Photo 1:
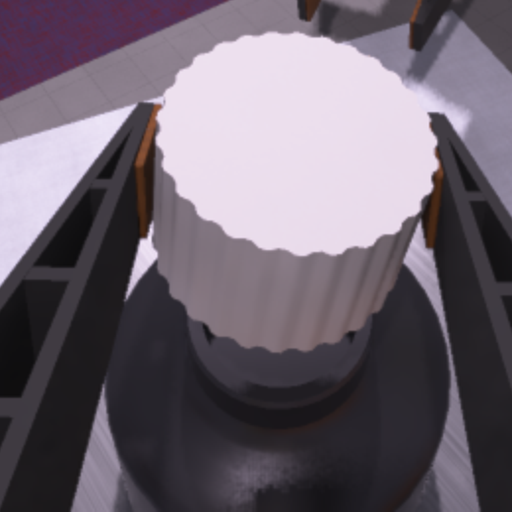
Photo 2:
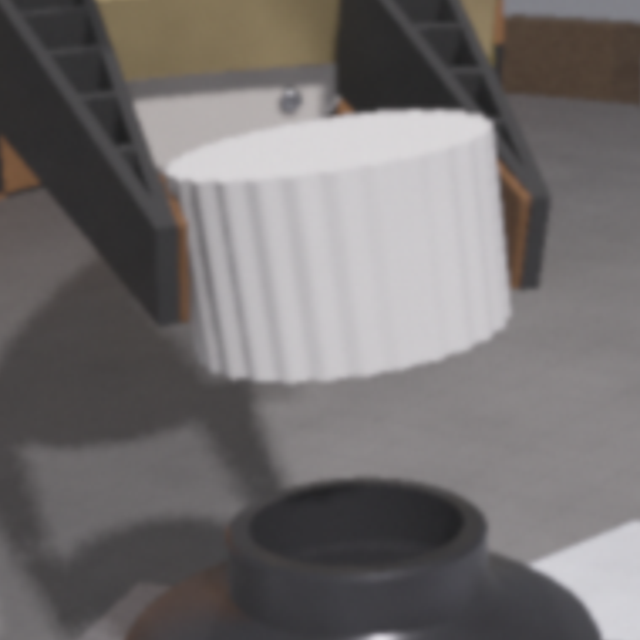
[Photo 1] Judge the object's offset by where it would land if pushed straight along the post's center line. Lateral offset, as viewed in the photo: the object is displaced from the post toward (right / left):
Left
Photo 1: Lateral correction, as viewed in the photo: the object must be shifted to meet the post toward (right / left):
Right
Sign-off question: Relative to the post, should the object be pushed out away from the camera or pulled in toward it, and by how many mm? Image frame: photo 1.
Out away from the camera, 1.7 mm
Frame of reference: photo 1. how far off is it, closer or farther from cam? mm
closer, 1.7 mm
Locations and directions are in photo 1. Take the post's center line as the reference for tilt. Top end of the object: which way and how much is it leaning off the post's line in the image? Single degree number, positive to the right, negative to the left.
6°
